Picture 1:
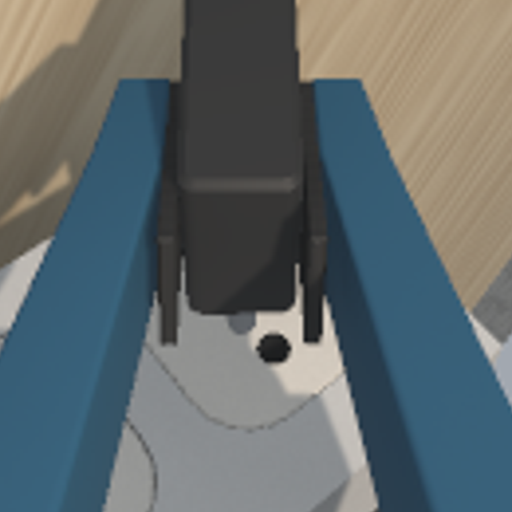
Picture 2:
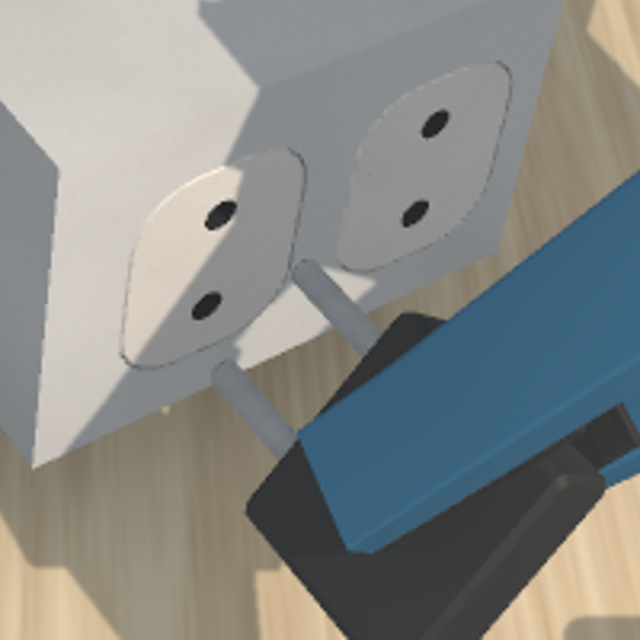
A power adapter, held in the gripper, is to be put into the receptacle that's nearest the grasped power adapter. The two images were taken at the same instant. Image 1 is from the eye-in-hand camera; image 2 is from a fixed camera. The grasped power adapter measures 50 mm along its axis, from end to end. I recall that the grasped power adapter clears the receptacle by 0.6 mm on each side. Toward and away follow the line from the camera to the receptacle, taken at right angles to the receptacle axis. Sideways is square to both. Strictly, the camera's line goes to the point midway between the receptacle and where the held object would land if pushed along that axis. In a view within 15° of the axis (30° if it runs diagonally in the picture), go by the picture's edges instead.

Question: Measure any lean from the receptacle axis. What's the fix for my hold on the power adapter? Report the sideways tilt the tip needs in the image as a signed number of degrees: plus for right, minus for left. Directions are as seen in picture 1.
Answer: -2°

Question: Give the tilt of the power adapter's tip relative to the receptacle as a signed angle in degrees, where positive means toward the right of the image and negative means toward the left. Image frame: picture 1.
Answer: +2°

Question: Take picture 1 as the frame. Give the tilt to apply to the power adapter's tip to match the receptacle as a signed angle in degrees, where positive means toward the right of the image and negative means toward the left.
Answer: -2°

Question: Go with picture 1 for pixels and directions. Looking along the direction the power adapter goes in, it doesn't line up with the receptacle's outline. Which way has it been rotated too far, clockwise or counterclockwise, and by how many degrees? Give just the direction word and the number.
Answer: clockwise 38
